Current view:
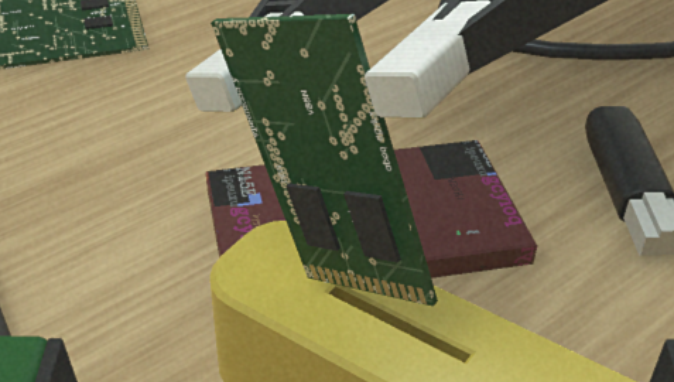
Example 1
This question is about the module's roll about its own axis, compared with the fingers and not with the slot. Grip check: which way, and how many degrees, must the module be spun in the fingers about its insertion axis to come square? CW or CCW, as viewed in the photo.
CCW 3°

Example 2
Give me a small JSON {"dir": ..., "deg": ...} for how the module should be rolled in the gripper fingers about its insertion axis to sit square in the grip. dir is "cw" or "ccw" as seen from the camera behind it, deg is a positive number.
{"dir": "ccw", "deg": 3}

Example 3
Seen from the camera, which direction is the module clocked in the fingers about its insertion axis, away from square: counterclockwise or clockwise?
clockwise

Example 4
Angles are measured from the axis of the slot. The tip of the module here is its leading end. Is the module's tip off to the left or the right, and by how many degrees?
The right, 19°

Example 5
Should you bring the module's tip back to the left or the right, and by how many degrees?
The left, 19°

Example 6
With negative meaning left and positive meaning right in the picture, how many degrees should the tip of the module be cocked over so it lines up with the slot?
-19°

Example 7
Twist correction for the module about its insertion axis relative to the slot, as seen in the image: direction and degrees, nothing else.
counterclockwise 2°

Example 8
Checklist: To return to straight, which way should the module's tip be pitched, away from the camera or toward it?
The tip should be pitched 8° away from the camera.

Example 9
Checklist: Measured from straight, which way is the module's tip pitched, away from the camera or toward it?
The tip is pitched 8° toward the camera.

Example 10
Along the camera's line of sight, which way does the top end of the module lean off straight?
Away from the camera

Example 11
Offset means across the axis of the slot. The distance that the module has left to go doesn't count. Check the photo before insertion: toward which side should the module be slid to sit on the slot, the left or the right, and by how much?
The right, 5.9 mm

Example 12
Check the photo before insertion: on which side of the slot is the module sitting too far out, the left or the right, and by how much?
The left, 5.9 mm

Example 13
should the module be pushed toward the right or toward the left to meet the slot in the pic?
toward the right
